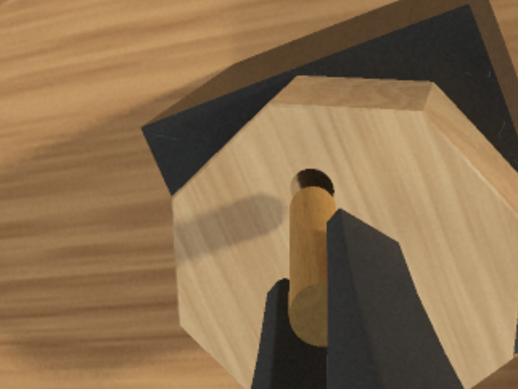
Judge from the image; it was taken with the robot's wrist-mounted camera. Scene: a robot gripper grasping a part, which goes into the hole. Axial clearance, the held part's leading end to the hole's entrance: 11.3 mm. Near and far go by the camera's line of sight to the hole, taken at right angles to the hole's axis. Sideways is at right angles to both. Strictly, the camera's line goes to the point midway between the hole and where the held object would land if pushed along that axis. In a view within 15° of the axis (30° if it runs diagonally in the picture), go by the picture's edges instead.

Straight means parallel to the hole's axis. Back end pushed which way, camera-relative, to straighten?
Away from the camera.

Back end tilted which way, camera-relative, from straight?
Toward the camera.

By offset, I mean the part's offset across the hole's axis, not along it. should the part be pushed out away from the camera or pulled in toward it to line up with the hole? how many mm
pushed out away from the camera, 1.3 mm

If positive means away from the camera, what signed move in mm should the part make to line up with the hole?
+1.3 mm

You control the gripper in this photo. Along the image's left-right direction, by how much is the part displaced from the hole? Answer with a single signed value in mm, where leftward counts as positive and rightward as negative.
-2.2 mm

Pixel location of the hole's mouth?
(312, 189)

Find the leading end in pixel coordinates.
(312, 209)

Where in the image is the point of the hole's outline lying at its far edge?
(301, 207)

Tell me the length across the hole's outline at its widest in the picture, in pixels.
45 px

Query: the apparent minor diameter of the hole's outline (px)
41 px

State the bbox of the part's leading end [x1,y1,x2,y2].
[289, 186, 335, 231]

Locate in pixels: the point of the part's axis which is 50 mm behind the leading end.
(321, 292)

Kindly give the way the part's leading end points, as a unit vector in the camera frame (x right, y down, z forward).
[0.02, -0.18, 0.98]

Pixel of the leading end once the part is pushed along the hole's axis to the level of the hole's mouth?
(323, 190)
